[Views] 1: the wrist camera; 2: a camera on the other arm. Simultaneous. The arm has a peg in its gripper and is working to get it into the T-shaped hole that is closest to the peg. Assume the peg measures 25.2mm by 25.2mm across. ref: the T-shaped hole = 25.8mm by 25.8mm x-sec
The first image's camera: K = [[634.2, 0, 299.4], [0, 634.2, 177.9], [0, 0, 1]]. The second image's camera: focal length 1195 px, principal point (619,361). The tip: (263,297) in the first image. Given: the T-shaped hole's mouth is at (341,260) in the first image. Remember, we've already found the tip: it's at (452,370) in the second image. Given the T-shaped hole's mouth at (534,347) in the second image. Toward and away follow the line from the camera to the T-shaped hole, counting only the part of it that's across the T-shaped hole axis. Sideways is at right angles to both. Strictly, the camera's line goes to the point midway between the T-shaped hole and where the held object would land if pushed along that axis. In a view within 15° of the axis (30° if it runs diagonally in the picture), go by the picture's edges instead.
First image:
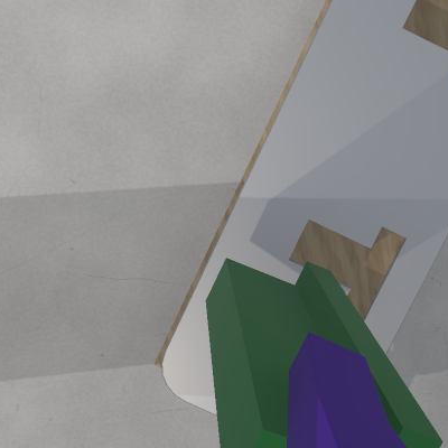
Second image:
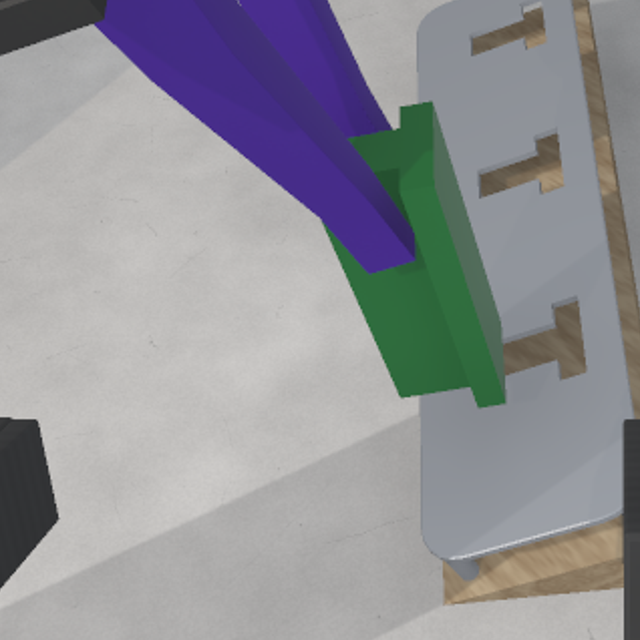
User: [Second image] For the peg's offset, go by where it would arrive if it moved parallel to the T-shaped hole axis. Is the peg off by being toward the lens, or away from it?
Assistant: Toward the lens, 5.9 mm.

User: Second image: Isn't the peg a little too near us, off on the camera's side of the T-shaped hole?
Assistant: Yes

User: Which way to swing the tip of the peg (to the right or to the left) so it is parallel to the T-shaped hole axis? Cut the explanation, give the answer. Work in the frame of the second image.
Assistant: right

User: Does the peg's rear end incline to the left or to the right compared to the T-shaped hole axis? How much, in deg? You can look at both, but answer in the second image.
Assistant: right, 11°
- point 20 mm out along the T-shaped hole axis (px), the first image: (346,281)
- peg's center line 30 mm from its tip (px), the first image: (282,356)
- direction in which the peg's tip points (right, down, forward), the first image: [-0.18, -0.21, 0.96]
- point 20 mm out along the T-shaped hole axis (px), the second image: (503,299)
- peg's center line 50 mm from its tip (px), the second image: (396,223)
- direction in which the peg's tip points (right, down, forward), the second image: [0.12, 0.62, 0.78]
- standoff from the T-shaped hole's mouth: 16.1 mm
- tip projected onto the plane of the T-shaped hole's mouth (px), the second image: (479,406)
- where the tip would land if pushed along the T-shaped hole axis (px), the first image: (267,279)

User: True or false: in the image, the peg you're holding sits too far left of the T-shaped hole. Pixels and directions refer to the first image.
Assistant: True

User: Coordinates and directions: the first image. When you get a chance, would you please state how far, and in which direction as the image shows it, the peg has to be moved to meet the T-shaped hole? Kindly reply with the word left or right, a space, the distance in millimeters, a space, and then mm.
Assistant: right 20.1 mm

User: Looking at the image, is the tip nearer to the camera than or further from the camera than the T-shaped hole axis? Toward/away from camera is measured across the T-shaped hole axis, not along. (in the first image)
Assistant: further

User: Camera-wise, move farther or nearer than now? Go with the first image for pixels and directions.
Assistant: Nearer
